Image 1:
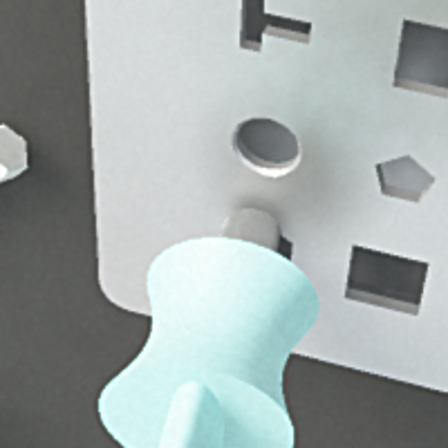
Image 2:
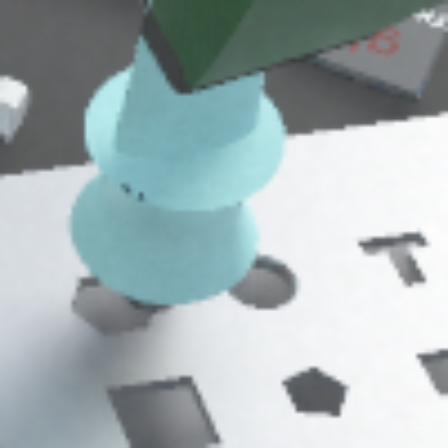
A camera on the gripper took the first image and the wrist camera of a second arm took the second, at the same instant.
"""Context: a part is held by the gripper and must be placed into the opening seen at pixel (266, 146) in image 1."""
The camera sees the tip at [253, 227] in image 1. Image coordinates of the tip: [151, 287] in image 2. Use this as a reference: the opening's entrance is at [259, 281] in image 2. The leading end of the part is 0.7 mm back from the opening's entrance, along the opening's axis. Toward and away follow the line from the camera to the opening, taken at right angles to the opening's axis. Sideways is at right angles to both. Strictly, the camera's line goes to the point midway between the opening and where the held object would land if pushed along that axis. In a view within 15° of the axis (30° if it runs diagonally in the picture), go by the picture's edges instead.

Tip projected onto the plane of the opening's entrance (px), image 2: [150, 292]
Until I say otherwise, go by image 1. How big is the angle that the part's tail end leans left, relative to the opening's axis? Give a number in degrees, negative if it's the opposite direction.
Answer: -7
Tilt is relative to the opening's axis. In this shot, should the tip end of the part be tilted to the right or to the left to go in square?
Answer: It should be tilted to the right.
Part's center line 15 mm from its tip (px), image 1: [220, 339]
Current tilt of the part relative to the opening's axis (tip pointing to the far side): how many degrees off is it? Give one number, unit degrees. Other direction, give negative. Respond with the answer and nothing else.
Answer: -2
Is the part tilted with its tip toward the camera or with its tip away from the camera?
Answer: It's tilted 2° with its tip toward the camera.
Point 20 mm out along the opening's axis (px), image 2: [300, 137]
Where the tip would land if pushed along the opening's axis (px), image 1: [255, 223]
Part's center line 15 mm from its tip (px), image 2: [171, 195]
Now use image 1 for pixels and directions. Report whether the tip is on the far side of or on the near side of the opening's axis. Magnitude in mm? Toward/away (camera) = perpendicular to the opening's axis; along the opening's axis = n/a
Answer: Far side, 11.4 mm
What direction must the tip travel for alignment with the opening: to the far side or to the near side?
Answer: Near side
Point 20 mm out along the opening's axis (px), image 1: [197, 283]
